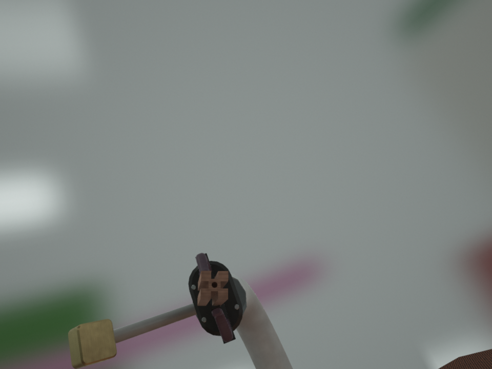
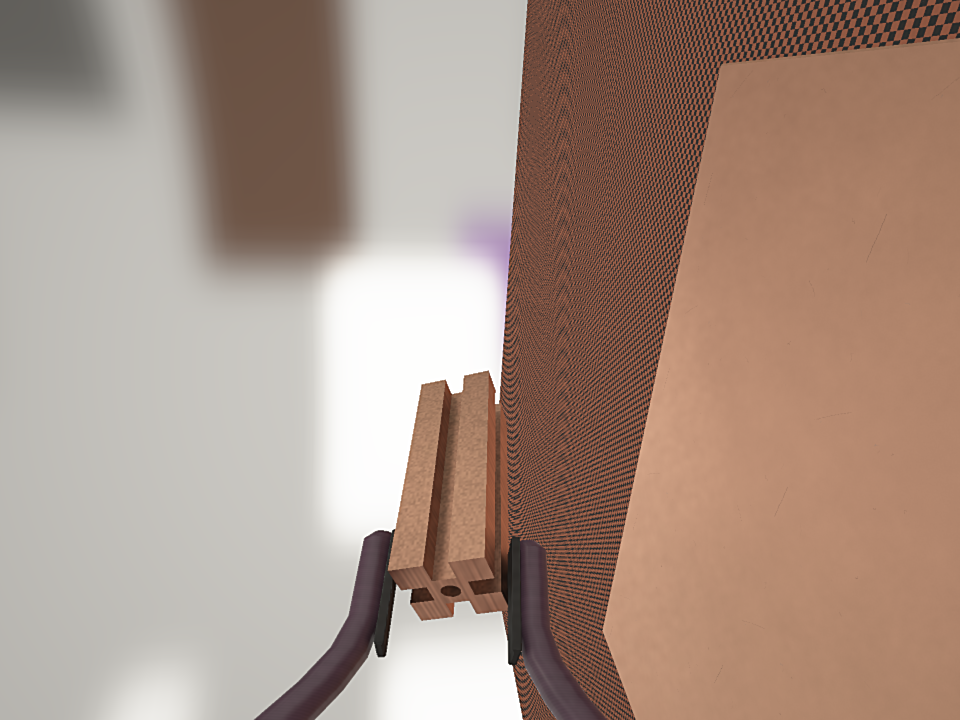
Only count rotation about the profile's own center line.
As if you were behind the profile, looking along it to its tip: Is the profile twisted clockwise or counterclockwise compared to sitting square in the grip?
counterclockwise
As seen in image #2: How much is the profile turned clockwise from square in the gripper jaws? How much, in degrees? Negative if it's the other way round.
-20
